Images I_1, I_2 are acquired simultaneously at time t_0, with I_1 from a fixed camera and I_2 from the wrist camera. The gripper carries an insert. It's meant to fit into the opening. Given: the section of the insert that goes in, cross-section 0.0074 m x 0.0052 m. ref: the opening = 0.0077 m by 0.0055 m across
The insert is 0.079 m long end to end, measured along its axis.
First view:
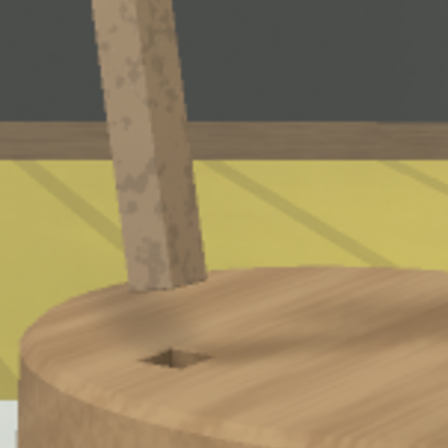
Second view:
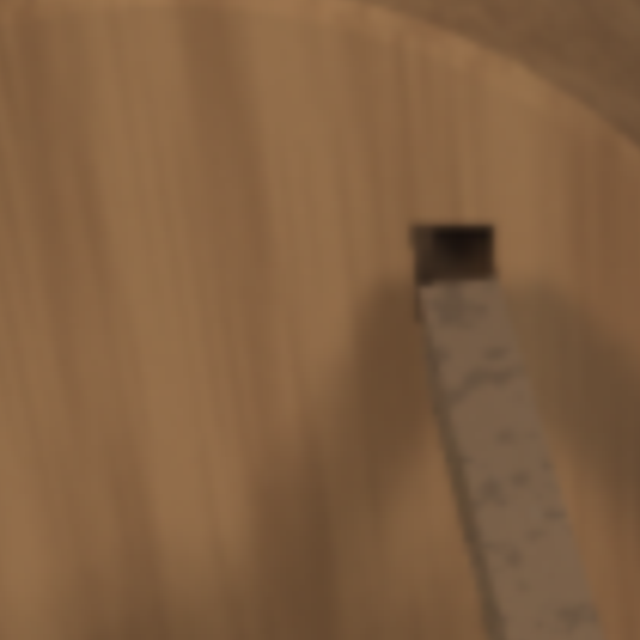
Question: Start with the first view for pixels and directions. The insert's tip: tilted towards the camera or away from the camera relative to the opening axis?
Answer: towards
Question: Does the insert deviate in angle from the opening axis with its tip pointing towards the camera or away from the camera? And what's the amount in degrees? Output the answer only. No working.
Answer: towards, 8°
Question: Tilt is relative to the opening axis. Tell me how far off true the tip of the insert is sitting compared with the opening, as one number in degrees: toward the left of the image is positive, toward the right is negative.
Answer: -10°
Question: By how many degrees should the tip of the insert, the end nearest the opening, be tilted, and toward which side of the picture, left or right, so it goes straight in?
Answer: 10° to the left
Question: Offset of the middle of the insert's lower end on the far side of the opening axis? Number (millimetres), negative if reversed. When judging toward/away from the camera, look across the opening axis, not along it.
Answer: 0
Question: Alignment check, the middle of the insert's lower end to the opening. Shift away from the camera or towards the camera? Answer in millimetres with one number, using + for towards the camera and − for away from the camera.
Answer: 0
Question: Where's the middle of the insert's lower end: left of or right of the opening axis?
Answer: left
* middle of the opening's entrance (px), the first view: (176, 357)
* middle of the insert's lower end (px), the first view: (169, 286)
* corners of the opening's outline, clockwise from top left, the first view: (135, 360), (172, 347), (217, 355), (181, 368)
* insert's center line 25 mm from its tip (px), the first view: (138, 51)
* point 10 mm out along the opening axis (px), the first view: (180, 265)
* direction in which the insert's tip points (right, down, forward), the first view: [0.13, 0.99, 0.05]
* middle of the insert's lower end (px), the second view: (461, 328)
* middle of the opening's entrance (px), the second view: (455, 276)
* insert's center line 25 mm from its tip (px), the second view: (522, 559)
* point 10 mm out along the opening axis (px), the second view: (443, 354)
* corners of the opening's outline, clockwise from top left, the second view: (410, 225), (492, 225), (498, 325), (418, 324)
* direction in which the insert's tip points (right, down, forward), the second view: [-0.20, -0.67, 0.71]
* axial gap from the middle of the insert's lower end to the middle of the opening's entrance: 8 mm
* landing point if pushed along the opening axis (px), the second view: (469, 270)
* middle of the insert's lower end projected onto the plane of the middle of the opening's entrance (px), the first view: (166, 357)
